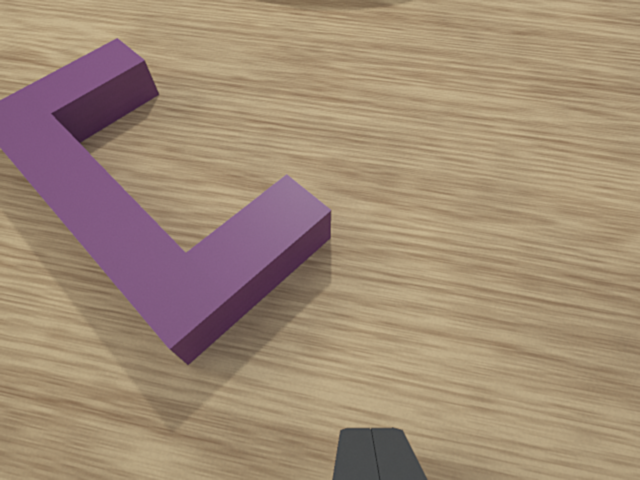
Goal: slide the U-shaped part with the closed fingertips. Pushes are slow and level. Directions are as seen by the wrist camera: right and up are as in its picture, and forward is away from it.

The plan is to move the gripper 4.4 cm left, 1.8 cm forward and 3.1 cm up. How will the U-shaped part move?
It slides along with almost no turn.

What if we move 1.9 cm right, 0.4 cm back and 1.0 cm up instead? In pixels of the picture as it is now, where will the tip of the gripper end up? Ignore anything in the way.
(458, 398)
